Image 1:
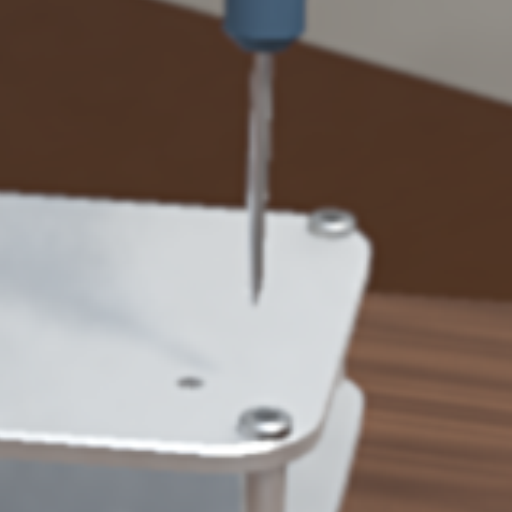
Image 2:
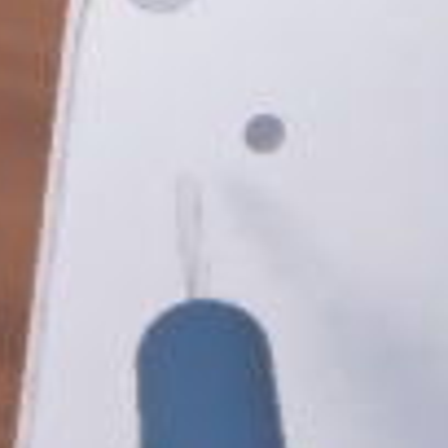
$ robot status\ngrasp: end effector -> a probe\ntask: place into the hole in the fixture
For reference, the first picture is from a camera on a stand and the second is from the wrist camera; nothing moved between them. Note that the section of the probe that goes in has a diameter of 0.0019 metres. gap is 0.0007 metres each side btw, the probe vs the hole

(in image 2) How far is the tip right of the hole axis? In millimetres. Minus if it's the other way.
-6
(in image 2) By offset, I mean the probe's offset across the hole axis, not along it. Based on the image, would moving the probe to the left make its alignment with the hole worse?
Yes
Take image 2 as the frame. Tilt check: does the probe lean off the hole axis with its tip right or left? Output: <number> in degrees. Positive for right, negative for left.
1
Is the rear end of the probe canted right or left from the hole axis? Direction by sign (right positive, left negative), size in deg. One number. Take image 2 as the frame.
-1
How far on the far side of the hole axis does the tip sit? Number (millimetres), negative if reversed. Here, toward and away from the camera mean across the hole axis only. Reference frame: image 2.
-1
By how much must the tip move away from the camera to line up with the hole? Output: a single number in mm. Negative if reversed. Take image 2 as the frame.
1
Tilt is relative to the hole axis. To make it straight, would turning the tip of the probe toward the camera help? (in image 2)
No
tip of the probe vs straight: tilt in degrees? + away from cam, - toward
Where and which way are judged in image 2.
-3°
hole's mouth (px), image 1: [190, 383]
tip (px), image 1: [253, 310]
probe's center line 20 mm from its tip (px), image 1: [260, 134]
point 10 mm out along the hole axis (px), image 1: [192, 298]
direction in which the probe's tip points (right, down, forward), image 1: [-0.06, 0.97, 0.22]
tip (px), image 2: [184, 169]
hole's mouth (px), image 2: [264, 133]
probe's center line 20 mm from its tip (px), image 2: [195, 284]
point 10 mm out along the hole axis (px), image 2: [274, 176]
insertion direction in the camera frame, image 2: [-0.02, -0.51, 0.86]
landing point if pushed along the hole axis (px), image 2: [179, 131]
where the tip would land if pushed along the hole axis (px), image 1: [250, 385]
